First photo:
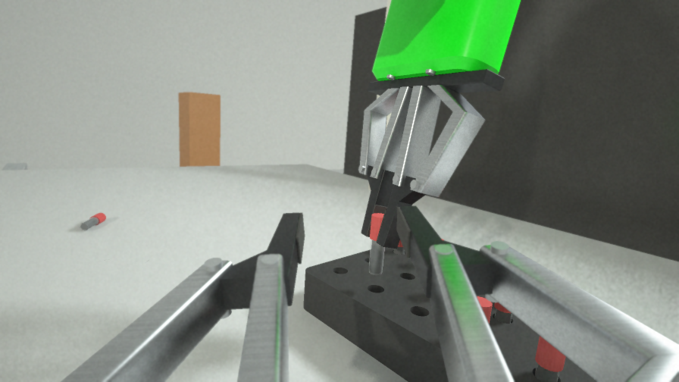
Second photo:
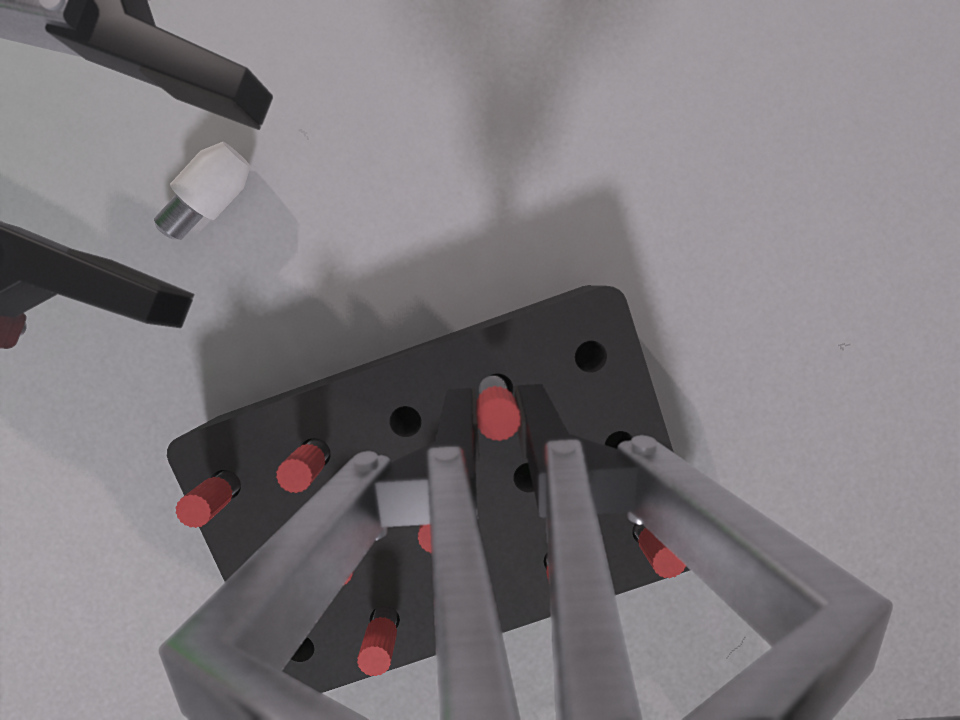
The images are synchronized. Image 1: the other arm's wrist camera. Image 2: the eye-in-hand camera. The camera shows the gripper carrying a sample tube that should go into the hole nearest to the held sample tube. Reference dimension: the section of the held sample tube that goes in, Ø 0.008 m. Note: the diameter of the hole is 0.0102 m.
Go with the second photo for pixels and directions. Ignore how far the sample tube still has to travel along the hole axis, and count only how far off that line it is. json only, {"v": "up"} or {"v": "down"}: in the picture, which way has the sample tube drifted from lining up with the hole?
{"v": "up"}

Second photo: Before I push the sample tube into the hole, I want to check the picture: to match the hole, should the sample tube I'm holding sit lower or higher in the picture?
lower

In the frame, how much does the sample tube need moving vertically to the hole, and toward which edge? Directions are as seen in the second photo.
2.6 mm, toward the bottom edge

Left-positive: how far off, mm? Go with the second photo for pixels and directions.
2.0 mm

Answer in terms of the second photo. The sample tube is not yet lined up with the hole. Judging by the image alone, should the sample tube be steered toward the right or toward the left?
Toward the right
